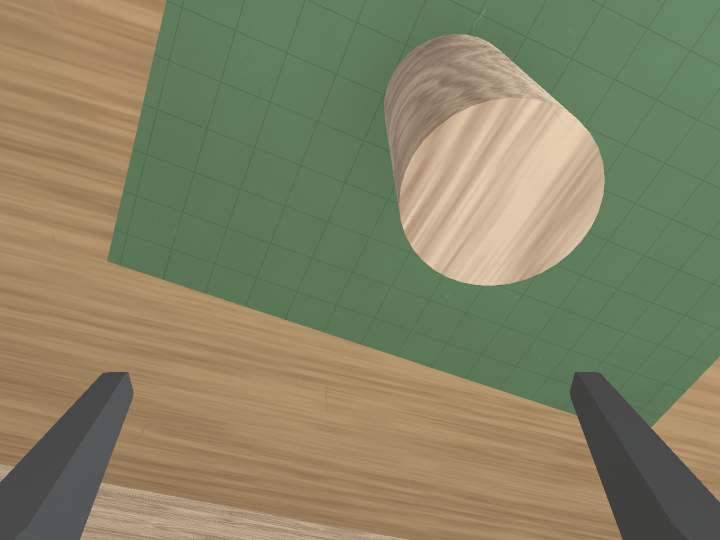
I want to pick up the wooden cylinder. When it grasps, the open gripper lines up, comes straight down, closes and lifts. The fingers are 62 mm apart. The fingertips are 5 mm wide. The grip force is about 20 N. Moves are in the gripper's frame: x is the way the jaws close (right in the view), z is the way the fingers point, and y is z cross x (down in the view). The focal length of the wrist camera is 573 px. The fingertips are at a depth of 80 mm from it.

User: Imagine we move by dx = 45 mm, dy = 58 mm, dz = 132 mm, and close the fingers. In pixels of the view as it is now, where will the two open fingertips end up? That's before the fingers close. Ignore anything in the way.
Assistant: (388, 261) and (546, 261)

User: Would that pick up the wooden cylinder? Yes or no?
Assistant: No
